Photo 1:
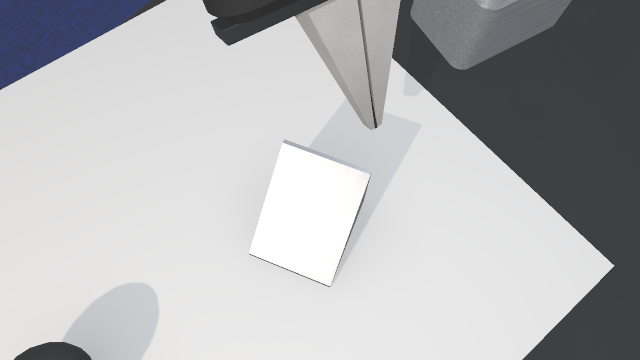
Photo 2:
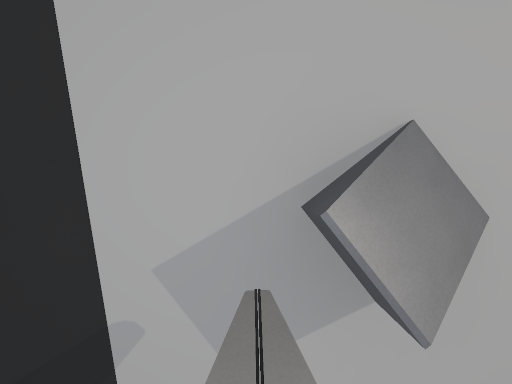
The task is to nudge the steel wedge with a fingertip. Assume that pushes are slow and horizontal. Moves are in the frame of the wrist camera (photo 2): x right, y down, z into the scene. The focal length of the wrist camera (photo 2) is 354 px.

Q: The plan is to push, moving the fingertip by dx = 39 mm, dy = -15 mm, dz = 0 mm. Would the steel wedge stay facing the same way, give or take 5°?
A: Yes
